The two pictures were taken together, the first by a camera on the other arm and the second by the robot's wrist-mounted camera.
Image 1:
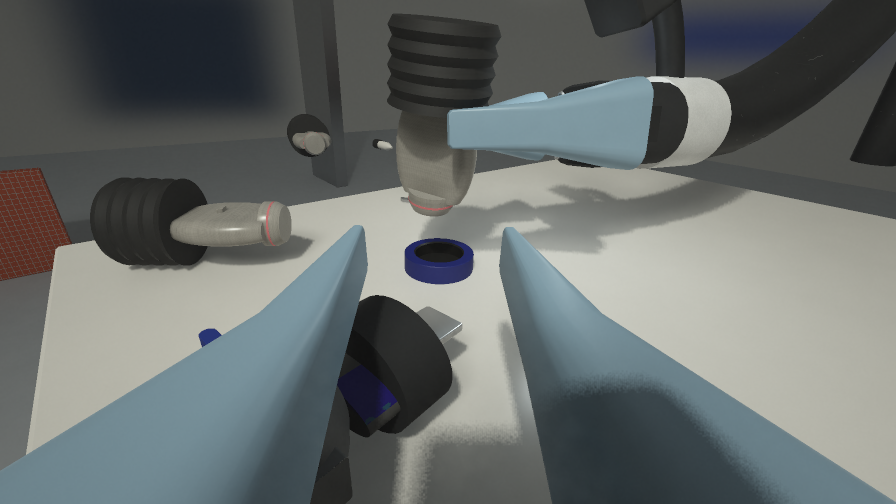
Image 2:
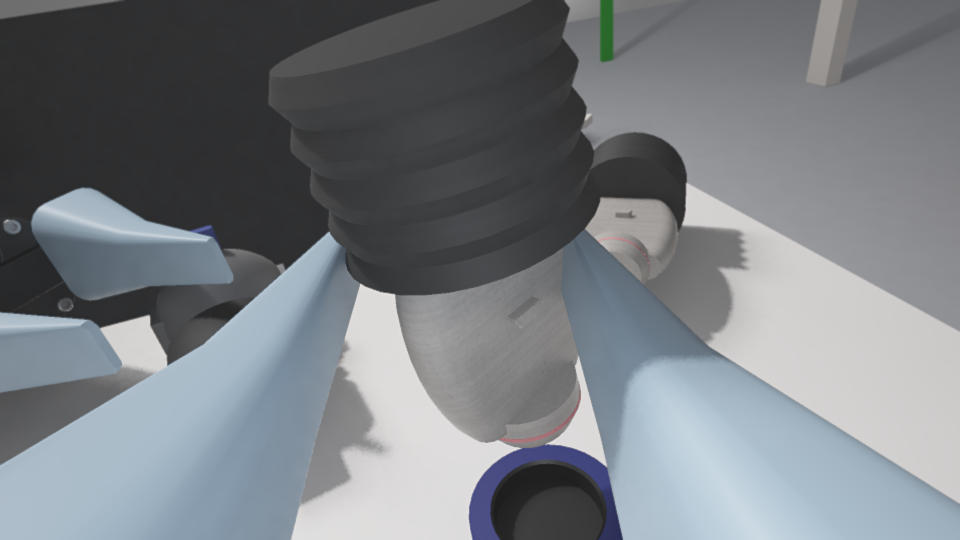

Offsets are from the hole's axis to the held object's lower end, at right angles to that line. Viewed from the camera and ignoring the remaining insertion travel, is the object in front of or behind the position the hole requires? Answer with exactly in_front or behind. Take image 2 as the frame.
behind
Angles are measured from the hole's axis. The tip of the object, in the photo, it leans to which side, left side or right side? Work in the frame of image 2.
right
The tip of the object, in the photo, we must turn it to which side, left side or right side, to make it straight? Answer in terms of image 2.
left
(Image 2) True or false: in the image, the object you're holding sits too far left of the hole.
True
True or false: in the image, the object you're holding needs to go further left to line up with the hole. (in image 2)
False
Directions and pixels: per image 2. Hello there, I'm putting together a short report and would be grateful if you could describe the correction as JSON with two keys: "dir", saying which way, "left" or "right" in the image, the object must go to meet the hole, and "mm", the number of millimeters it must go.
{"dir": "right", "mm": 2}
